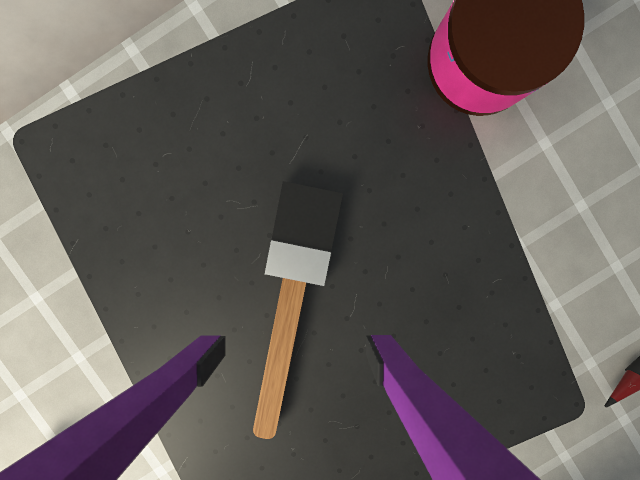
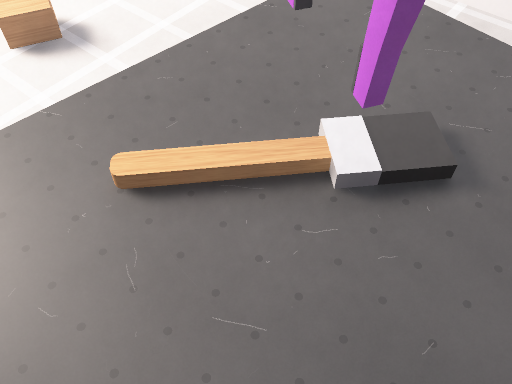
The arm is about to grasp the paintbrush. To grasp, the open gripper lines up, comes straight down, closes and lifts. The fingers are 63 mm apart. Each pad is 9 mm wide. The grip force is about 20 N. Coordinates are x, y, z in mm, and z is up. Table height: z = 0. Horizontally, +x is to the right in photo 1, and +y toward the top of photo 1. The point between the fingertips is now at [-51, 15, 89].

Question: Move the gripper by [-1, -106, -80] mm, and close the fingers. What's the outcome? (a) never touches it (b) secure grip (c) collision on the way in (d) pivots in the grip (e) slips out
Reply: c
